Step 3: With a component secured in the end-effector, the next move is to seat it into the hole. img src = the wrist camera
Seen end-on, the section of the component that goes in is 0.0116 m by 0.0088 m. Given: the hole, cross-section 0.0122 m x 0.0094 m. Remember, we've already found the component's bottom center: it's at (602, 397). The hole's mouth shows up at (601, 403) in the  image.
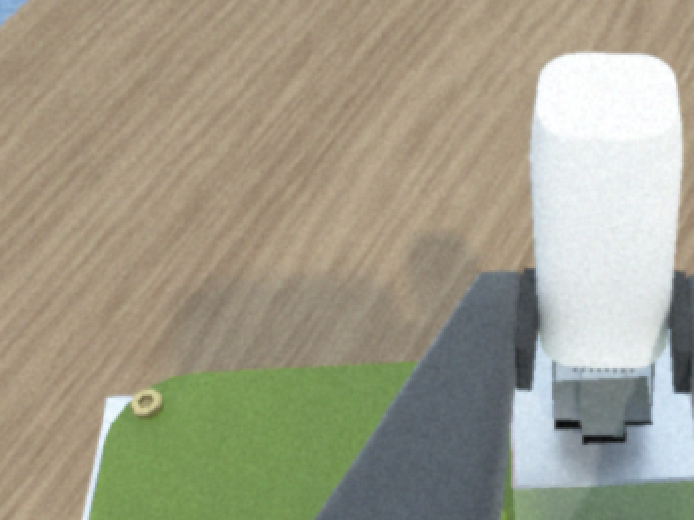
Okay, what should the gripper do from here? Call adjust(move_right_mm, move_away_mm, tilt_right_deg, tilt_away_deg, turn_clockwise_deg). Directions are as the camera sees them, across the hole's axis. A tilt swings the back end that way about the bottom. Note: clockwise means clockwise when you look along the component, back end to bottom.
adjust(-0.2, 2.2, 0, -1, -5)

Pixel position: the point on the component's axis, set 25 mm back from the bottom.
(604, 269)

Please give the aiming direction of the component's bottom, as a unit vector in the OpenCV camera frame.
[0.01, 0.65, 0.76]

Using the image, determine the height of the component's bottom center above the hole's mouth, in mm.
5.0

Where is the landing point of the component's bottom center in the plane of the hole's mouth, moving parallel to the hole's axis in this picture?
(602, 418)
